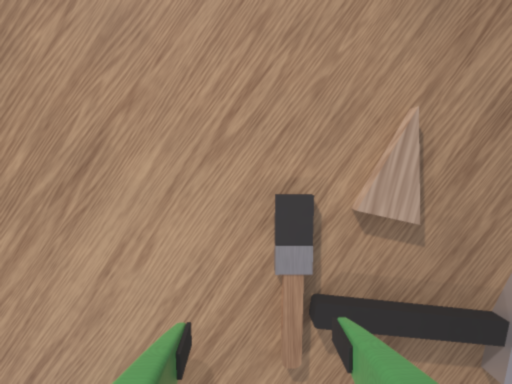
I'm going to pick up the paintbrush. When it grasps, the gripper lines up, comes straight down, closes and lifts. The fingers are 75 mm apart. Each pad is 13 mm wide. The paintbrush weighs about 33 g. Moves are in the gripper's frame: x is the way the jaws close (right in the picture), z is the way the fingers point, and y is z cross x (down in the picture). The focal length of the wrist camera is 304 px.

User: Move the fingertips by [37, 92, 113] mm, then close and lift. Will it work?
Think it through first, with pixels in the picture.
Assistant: Open fingertips: [256, 357] and [335, 354]
Their height above the table: 7 mm
Way in: clear.
The fingers overlap it by 5 mm from their tips.
Width at the pads: 17 mm
Once gripped, the pads press on it head-on.
Weight: about 33 g
Center of mass: [292, 271], 82 mm horizontally from the middle of where it's gripped
The pads can hold that.
Answer: Yes

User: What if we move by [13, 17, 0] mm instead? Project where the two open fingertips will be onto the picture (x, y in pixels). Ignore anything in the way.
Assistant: [216, 362] and [354, 357]

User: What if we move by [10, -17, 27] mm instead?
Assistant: [214, 281] and [334, 278]

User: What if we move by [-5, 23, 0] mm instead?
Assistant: [183, 373] and [321, 368]

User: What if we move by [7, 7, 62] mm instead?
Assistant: [216, 294] and [317, 291]

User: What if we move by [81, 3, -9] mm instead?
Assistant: [347, 342] and [490, 337]

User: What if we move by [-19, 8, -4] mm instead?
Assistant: [154, 353] and [298, 348]

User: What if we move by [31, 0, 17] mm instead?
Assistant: [249, 314] and [374, 311]
